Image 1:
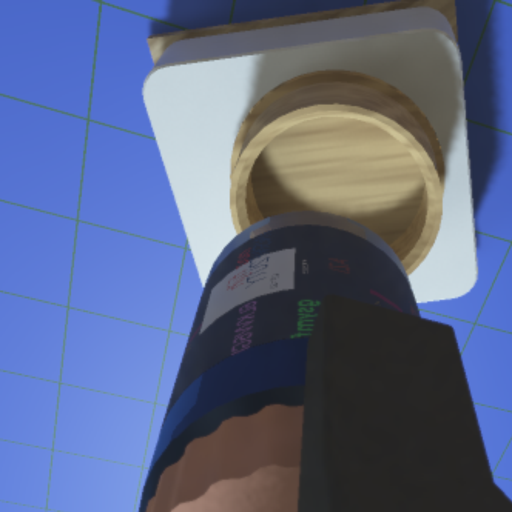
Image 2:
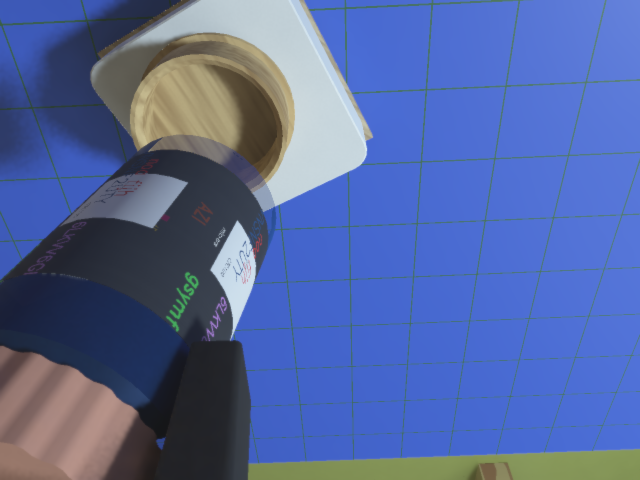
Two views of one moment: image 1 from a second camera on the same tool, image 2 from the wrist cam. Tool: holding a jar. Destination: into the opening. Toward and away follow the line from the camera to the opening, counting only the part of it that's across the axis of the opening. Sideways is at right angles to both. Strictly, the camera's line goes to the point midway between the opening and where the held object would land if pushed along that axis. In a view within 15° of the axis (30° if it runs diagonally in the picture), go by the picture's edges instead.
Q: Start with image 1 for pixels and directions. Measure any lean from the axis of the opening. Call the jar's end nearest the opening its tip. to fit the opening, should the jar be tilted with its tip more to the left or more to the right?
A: right
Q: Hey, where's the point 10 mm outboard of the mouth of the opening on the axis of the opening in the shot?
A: [336, 228]
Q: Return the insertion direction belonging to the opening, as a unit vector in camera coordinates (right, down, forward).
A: [-0.05, -0.59, 0.81]
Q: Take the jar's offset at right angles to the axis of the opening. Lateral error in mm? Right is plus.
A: -4.4 mm
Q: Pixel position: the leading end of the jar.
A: [309, 308]
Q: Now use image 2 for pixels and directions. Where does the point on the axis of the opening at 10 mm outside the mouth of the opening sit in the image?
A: [204, 146]
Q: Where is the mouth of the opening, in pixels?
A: [209, 133]
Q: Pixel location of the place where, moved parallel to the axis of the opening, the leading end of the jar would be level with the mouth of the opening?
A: [223, 143]
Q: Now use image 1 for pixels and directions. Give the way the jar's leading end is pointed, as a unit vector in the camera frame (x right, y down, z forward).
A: [-0.11, -0.46, 0.88]
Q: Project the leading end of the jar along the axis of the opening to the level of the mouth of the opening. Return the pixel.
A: [318, 220]
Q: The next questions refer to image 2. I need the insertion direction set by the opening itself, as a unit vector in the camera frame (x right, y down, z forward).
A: [-0.01, -0.56, 0.83]
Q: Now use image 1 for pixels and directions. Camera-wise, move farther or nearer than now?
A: Nearer
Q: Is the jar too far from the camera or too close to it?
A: Too far from the camera, by 3.3 mm.
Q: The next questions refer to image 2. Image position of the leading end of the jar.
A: [201, 205]
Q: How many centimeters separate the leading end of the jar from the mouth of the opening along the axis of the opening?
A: 4.04 cm
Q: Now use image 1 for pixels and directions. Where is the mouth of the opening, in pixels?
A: [337, 209]
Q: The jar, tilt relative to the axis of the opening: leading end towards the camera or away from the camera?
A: Away
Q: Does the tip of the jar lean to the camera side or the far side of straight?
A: It leans to the far side, by 9.0°.
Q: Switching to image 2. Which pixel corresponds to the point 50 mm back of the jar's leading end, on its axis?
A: [112, 335]
